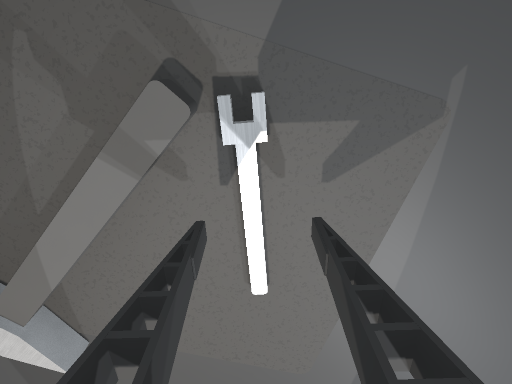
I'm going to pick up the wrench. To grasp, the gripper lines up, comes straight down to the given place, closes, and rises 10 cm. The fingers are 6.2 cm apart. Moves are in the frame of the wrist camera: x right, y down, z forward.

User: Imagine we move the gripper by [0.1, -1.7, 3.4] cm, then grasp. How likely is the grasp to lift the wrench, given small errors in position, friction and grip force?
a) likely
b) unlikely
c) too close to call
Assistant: c
